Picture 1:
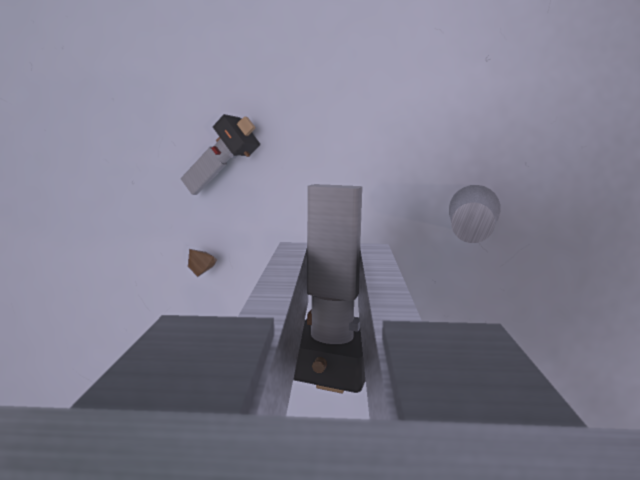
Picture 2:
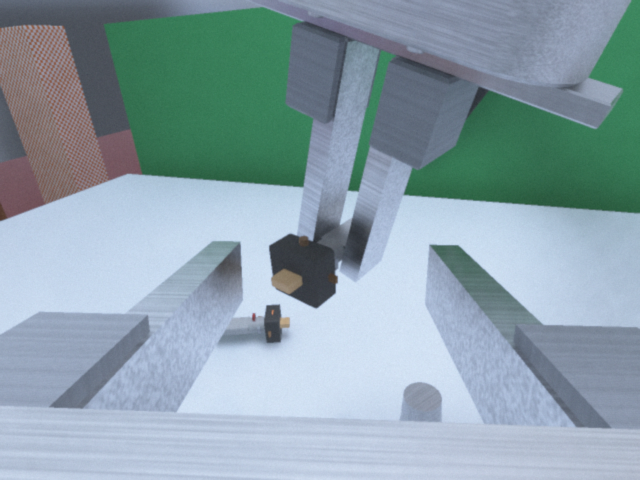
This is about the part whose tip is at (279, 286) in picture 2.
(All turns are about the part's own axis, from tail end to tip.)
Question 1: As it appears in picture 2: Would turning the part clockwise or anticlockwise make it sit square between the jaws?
clockwise
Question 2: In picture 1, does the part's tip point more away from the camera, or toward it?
away
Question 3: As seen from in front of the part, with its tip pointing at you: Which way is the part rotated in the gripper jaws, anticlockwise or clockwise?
anticlockwise
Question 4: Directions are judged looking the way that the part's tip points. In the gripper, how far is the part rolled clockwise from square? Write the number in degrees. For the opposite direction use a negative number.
16
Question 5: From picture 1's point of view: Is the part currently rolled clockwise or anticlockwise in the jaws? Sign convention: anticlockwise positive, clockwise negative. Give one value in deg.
-16
